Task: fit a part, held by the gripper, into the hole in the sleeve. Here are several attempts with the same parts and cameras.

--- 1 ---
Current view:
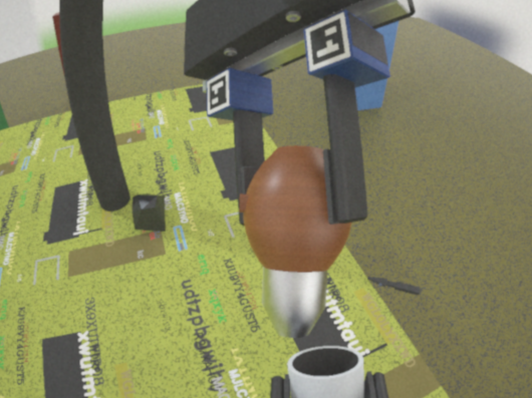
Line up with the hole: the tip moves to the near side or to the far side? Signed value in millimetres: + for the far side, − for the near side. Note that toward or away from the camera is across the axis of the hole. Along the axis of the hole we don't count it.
-8.3
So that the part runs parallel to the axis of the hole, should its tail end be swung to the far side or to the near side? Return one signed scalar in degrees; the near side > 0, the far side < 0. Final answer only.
3
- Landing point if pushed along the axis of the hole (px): [294, 353]
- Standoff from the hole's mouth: 8.8 mm

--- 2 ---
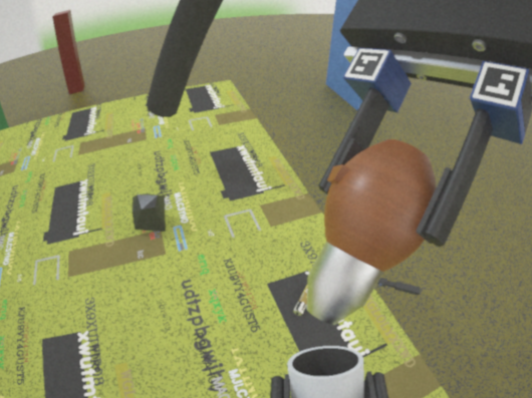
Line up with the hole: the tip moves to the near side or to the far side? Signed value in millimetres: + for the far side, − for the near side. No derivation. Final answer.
-6.6
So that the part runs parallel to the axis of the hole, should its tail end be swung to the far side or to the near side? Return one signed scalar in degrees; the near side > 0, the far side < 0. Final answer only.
2
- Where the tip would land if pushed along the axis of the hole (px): [323, 353]
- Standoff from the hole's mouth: 15.2 mm

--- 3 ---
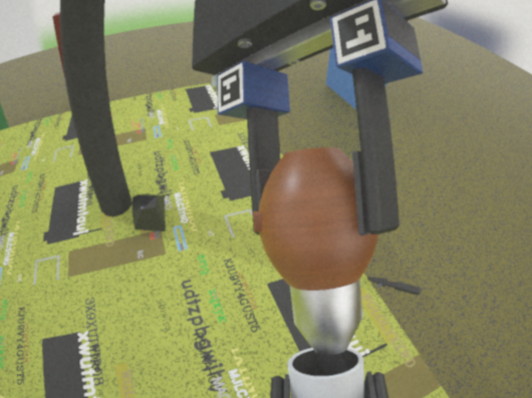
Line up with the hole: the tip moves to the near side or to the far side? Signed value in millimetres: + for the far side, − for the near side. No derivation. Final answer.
0.5
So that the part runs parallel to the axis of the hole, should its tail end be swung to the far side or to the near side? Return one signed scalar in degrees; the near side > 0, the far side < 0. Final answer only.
-1
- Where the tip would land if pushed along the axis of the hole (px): [331, 361]
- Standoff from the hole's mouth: 5.5 mm

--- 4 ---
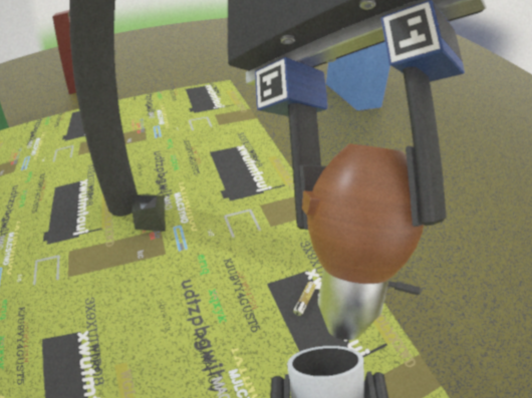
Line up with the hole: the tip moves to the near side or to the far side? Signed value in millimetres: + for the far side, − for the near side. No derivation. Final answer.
-8.4
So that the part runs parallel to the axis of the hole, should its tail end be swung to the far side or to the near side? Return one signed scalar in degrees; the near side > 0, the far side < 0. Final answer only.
-9
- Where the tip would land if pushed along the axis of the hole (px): [345, 350]
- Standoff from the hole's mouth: 7.6 mm

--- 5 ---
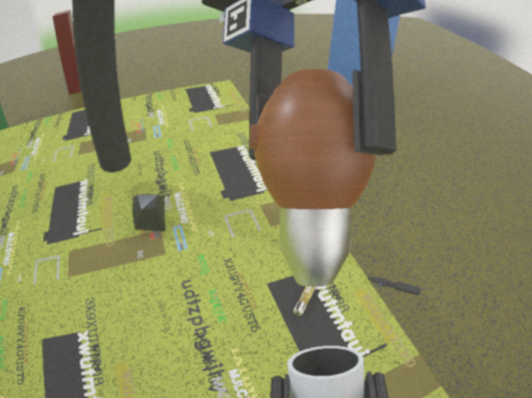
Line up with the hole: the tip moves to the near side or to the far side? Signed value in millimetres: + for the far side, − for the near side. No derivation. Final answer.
1.6
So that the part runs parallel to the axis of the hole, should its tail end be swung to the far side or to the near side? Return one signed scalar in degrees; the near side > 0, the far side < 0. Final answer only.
-3
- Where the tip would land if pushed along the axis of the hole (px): [320, 363]
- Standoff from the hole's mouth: 29.9 mm

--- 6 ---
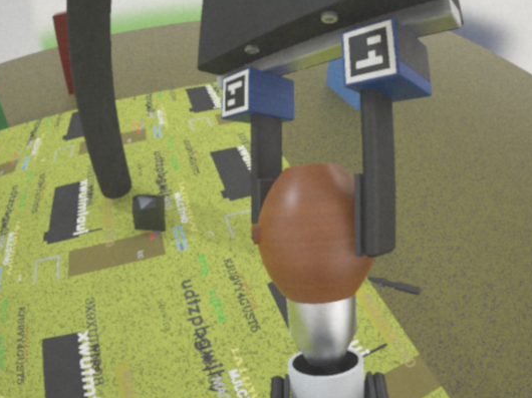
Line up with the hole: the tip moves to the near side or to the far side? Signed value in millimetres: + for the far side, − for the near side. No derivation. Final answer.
0.2
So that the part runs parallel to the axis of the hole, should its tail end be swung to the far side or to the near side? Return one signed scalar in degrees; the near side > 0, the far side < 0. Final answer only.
0
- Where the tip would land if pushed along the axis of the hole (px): [325, 361]
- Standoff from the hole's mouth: 0.7 mm

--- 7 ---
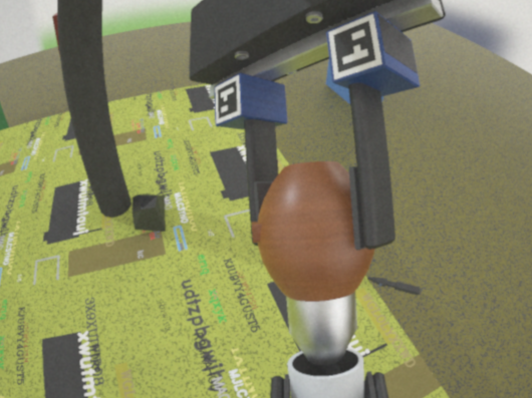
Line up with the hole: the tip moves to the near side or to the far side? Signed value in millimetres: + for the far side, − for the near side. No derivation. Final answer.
0.0
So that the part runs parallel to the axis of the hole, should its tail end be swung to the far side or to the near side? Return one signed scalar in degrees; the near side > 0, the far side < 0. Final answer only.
0
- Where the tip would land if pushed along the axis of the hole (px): [325, 361]
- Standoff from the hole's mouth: 1.4 mm

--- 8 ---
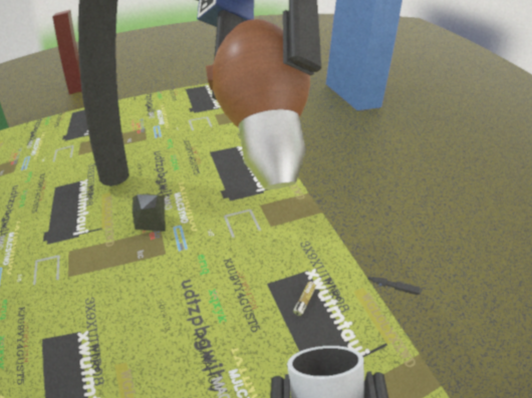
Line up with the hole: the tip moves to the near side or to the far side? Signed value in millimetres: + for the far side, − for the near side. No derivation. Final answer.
-11.3
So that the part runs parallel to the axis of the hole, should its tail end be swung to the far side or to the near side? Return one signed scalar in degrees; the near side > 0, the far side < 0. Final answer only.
6
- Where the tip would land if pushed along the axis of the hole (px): [293, 350]
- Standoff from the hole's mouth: 62.9 mm
